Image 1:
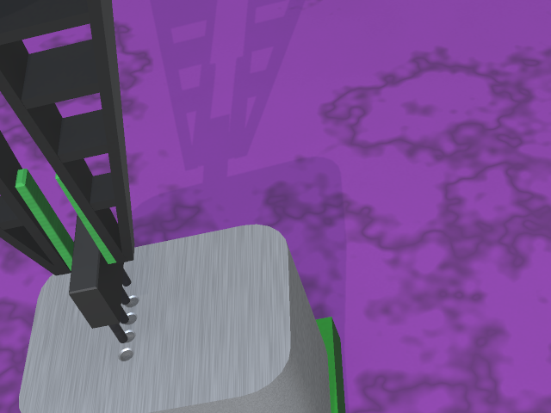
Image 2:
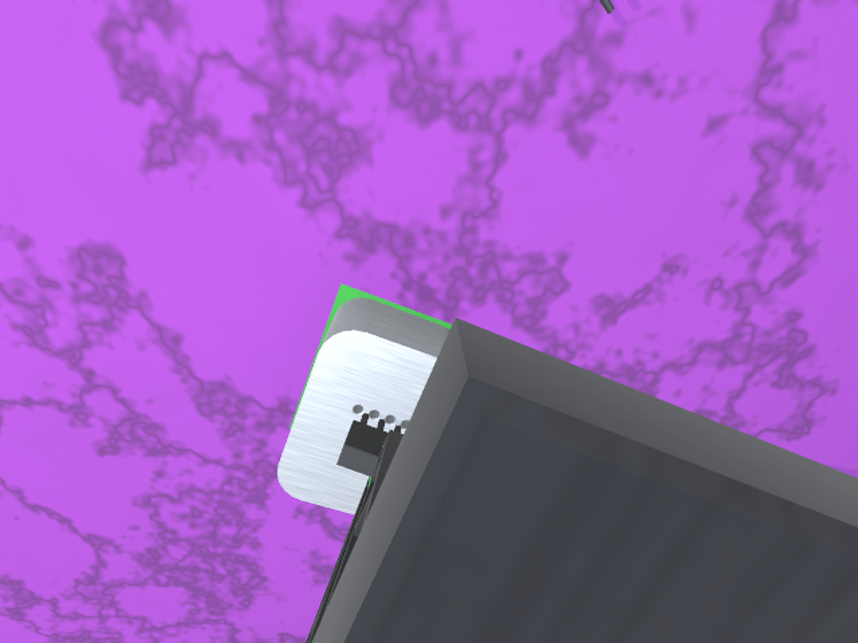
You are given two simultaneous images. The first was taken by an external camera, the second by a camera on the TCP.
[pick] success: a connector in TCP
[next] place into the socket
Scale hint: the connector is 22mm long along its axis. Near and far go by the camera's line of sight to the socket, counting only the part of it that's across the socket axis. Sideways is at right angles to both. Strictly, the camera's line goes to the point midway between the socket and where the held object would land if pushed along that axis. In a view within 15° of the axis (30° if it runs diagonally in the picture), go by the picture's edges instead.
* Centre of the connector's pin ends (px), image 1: x=125, y=310
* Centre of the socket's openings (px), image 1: x=128, y=327
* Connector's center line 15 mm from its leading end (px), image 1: x=99, y=270
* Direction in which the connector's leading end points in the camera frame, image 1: [0.26, 0.63, 0.73]
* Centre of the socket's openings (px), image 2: x=382, y=417
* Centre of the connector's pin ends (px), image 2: x=389, y=425
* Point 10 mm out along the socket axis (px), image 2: x=381, y=435
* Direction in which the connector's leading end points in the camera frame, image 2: [0.02, -0.27, 0.96]
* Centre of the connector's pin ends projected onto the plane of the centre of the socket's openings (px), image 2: x=389, y=419
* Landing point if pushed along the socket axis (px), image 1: x=129, y=319
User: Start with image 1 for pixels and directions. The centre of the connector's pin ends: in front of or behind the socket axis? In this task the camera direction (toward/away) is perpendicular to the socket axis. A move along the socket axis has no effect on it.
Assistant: Behind
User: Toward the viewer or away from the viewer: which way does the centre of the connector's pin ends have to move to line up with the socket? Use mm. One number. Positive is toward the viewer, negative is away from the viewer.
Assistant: 2.2
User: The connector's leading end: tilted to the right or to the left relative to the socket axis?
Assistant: Right
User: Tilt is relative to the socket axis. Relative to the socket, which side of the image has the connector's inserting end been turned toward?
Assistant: Right
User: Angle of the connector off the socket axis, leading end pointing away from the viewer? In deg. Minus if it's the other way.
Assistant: 5
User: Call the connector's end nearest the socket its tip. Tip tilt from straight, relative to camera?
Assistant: 5° away from the camera.
